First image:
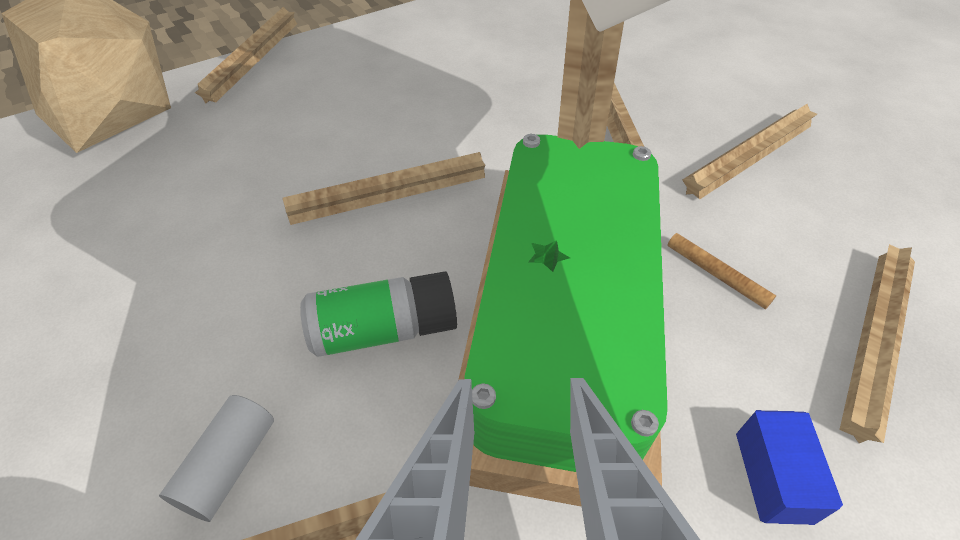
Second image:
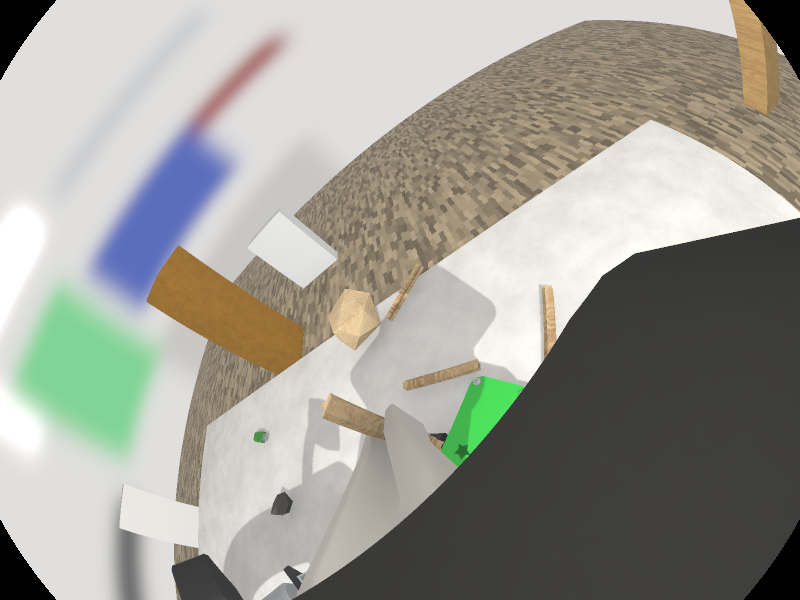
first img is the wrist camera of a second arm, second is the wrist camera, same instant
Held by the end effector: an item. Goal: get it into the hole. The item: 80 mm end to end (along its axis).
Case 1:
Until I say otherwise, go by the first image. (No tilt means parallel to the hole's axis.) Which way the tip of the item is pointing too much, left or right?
It points too much to the right.

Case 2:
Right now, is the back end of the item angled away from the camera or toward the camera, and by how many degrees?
Away from the camera, 2.6 degrees

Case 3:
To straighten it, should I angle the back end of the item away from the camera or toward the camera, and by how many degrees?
Toward the camera, 2.6 degrees

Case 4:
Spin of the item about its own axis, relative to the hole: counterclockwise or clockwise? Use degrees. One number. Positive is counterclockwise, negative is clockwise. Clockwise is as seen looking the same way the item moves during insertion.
-19.7

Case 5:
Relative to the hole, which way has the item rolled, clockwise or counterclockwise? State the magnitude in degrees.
19.7° clockwise
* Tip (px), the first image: (581, 135)
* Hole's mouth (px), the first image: (547, 254)
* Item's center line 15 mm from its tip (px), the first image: (589, 75)
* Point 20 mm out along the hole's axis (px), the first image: (556, 204)
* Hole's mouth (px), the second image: (462, 451)
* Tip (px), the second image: (436, 446)
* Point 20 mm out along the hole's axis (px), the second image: (449, 448)
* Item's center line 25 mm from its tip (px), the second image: (411, 438)
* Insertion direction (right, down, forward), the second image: [0.60, 0.50, 0.62]
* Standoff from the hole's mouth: 42 mm
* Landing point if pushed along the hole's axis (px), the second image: (466, 452)
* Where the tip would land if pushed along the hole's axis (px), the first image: (559, 255)
